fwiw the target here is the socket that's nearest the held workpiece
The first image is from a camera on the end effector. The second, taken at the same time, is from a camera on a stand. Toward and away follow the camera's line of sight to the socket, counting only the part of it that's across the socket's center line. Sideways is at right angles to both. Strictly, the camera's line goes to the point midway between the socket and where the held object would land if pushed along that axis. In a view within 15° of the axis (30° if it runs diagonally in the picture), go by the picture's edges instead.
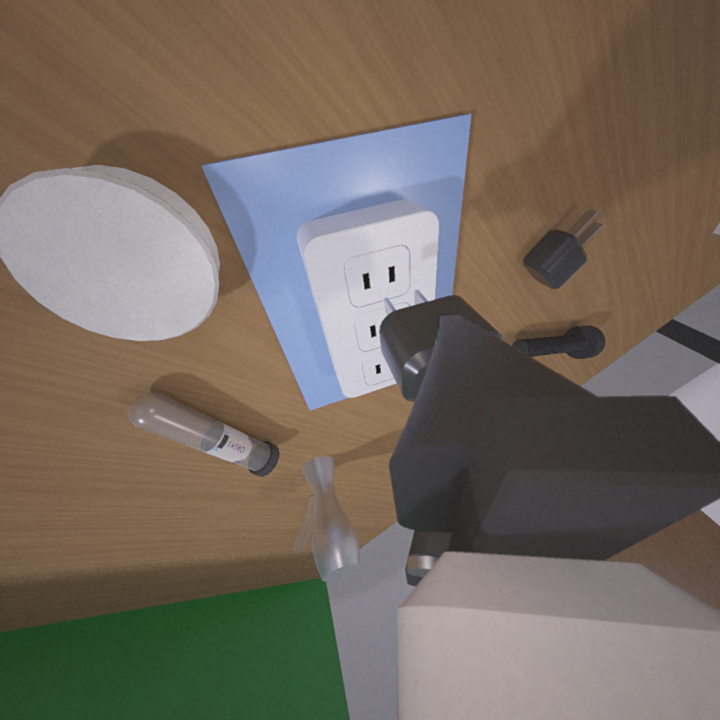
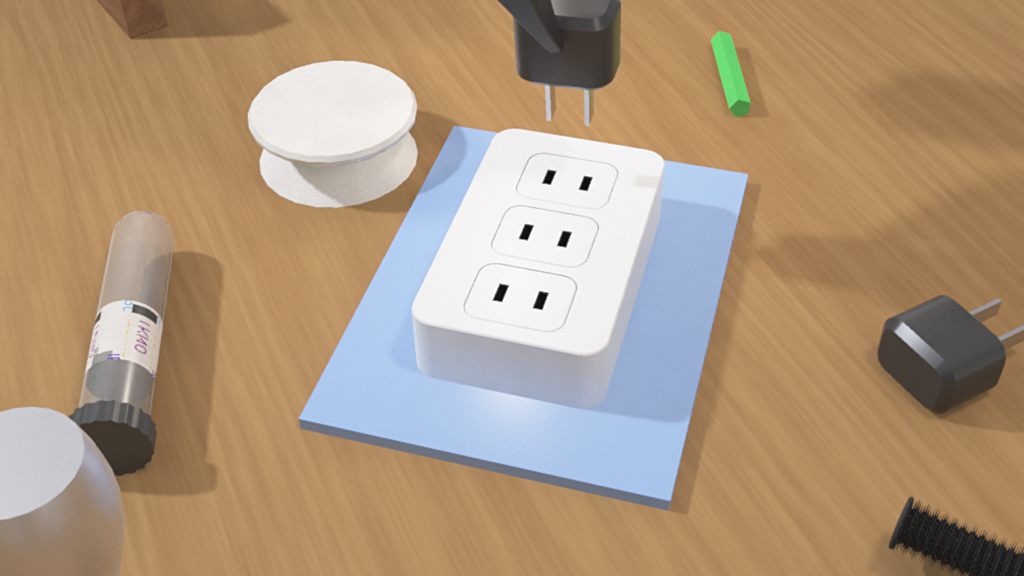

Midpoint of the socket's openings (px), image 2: (567, 180)
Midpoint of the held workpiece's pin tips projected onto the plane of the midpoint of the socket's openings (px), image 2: (568, 178)
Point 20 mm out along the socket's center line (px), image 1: (396, 297)
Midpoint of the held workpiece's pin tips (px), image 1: (400, 300)
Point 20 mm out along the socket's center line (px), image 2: (568, 132)
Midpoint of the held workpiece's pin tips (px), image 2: (570, 117)
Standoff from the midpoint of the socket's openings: 25.0 mm
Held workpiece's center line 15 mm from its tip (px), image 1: (416, 320)
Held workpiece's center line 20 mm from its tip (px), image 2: (568, 66)
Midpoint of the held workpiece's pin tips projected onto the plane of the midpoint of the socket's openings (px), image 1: (379, 275)
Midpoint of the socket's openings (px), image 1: (379, 277)
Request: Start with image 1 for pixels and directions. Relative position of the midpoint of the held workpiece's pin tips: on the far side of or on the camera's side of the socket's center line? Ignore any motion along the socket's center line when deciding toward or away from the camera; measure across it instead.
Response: Camera's side
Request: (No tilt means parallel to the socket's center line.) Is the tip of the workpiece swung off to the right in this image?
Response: Yes.
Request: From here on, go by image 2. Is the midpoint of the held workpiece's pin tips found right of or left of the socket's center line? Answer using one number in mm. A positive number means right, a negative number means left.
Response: 0.4
